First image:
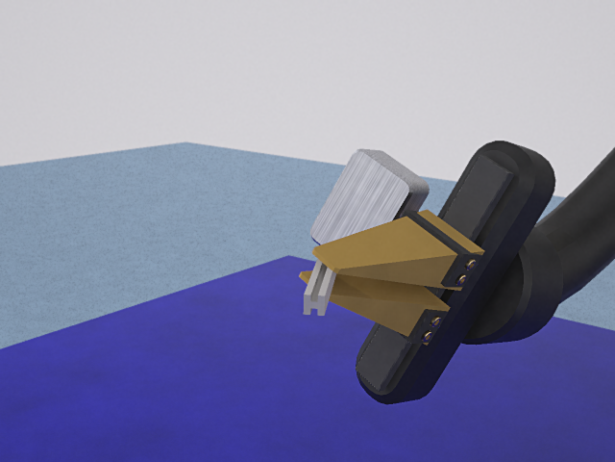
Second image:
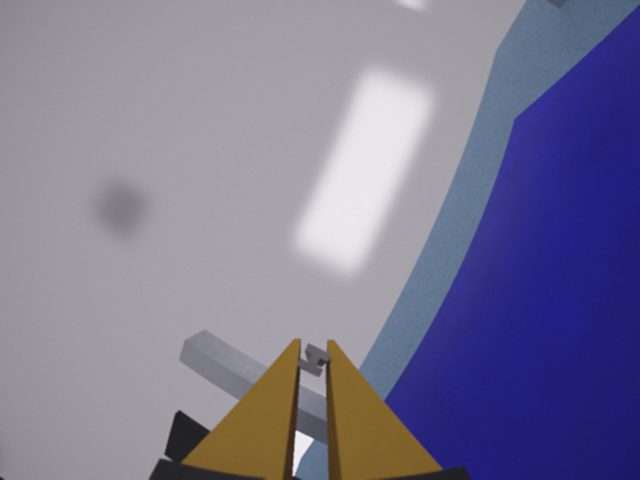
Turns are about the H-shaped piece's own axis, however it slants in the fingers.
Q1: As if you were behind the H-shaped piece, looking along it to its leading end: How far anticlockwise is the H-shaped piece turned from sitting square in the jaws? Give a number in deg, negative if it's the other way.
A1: -26
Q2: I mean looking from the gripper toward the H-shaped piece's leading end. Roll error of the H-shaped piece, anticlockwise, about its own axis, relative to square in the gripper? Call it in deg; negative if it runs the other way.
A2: -26
